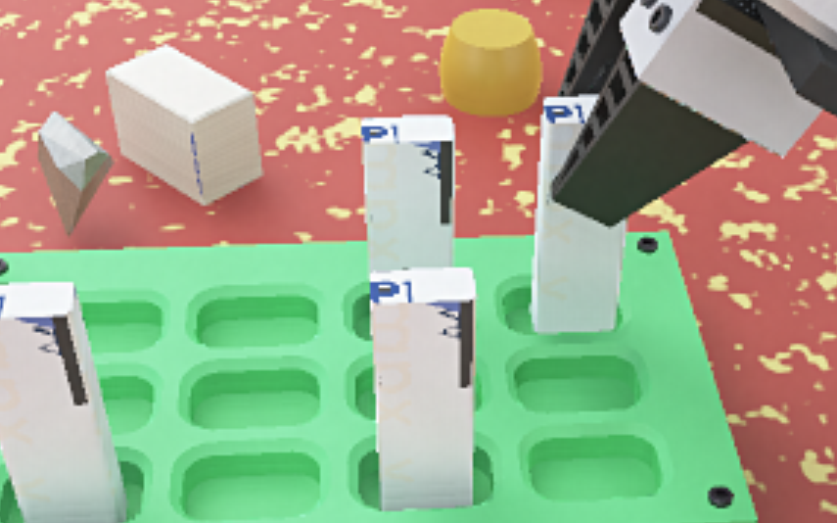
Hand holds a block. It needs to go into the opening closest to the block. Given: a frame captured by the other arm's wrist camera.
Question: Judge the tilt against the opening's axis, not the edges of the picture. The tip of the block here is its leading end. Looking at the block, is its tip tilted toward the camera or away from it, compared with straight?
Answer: away

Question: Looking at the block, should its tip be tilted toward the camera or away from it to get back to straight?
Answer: toward

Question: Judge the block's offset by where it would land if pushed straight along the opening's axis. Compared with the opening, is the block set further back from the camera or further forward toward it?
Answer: Further forward

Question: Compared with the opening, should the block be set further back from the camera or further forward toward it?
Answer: Further back

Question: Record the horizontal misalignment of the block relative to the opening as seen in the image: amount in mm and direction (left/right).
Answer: 2.2 mm right

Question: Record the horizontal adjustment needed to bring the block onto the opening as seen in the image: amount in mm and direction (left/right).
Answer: 2.2 mm left

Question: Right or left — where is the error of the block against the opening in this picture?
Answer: Right
